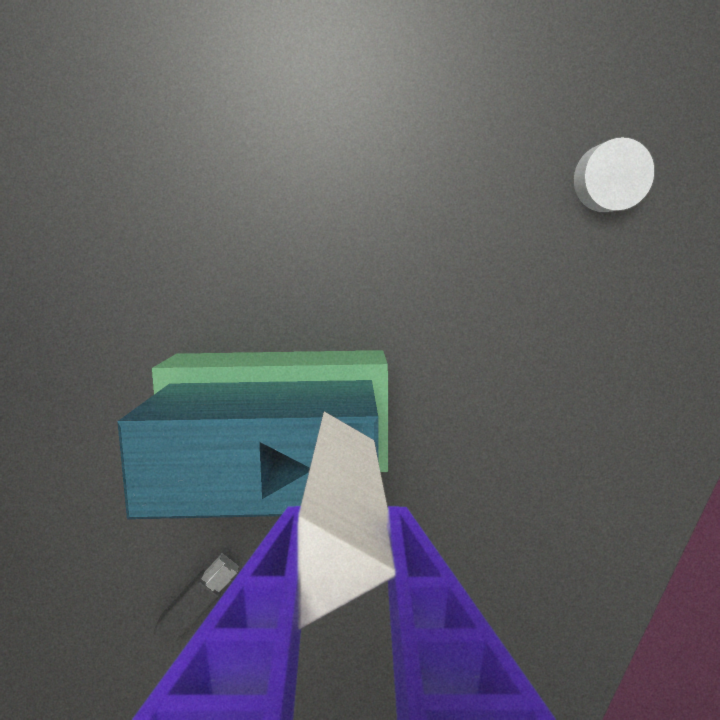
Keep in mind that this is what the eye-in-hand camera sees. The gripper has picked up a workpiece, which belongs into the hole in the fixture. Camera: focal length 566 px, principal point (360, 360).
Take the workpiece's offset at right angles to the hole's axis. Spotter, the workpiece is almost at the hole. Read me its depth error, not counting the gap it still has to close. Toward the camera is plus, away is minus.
+16.7 mm
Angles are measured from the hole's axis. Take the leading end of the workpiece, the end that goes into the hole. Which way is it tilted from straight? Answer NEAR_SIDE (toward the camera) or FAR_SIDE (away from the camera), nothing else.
FAR_SIDE
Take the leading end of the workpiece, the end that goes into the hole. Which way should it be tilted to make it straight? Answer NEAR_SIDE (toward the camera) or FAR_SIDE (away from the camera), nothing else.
NEAR_SIDE
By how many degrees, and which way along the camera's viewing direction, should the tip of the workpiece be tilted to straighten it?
5.8° toward the camera
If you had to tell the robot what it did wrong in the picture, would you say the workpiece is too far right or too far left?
I'd say it's too far right.
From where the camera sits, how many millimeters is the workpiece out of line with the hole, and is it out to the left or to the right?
18.5 mm, to the right
